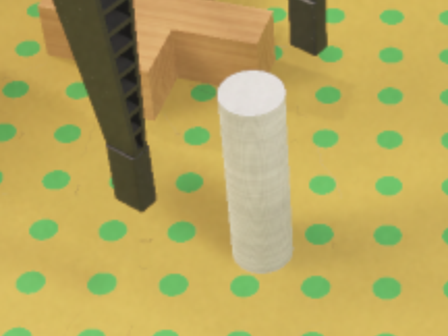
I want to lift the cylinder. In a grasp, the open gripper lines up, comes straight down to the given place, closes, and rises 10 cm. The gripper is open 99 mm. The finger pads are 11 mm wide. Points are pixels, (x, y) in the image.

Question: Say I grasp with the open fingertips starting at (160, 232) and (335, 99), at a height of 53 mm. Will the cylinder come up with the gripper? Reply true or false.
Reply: true
